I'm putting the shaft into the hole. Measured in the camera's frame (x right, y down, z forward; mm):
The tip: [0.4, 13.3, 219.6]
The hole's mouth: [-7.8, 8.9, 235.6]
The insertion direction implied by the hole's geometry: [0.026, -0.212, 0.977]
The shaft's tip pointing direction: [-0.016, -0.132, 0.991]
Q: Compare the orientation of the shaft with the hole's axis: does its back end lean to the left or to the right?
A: right
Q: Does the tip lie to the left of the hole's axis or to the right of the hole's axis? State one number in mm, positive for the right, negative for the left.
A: +8.6
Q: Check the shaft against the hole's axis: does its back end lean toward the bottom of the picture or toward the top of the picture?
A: up
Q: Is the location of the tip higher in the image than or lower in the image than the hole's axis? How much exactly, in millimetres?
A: 0.9 mm lower
